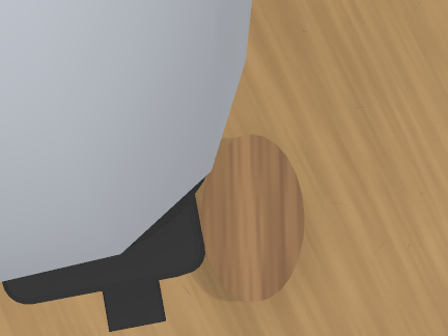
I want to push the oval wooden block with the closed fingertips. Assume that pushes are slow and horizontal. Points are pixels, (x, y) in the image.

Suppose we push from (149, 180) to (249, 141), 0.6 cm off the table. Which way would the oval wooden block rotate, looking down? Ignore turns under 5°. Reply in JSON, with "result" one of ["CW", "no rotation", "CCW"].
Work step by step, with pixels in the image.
In the image, it goes mostly right.
The center of mass is at (252, 218).
The push's line passes above the center of mass.
Pushing right, above the center of mass, turns it clockwise.
Answer: {"result": "CW"}
